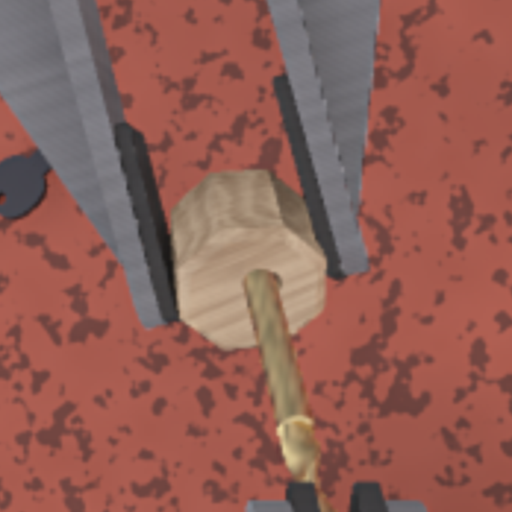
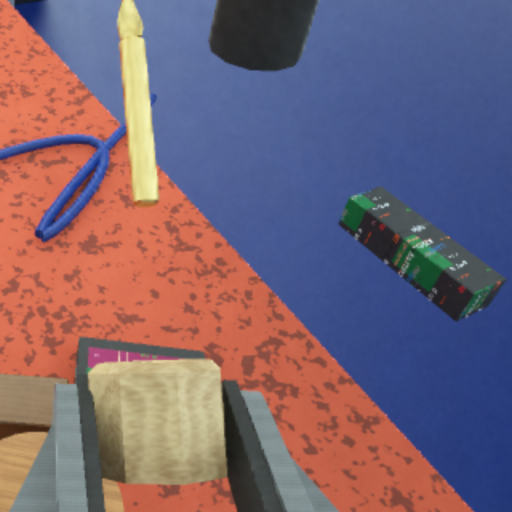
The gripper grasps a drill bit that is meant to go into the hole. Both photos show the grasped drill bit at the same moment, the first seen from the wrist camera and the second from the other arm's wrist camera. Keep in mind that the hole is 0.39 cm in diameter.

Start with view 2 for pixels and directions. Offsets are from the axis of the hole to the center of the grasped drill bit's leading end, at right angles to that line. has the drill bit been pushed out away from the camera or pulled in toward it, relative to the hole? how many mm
pulled in toward the camera, 16 mm
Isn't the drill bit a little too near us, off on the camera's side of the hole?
Yes
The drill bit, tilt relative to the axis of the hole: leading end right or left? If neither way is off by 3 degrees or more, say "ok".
ok
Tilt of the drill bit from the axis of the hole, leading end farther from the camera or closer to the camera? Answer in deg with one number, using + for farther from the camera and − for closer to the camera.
-3
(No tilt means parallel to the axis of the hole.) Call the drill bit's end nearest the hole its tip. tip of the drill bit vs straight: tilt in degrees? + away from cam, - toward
-3°
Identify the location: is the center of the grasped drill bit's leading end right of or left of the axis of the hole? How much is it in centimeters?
0.2 cm right
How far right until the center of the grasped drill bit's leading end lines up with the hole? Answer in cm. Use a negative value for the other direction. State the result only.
-0.2
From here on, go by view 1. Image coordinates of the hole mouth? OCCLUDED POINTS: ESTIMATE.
[267, 283]
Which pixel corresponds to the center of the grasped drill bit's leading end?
[258, 280]
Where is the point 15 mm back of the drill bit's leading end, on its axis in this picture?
[280, 367]
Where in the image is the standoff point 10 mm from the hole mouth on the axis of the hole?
[278, 328]
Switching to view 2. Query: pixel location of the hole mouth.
[140, 362]
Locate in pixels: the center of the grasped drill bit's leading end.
[146, 204]
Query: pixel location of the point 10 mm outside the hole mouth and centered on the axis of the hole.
[136, 297]
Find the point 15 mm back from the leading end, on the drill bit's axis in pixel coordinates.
[137, 103]
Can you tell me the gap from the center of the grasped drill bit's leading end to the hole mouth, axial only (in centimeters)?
2.2
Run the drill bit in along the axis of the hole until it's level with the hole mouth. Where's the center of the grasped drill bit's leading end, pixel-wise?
[157, 365]
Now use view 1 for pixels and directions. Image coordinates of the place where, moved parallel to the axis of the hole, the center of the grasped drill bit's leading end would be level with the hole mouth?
[236, 184]
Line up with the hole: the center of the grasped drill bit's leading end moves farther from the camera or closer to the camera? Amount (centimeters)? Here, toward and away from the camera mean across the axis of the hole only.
1.6 cm farther
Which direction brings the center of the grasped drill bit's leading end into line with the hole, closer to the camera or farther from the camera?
Farther
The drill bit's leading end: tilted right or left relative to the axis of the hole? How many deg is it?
1 degree left
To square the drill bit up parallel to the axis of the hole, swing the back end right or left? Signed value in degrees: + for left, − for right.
1
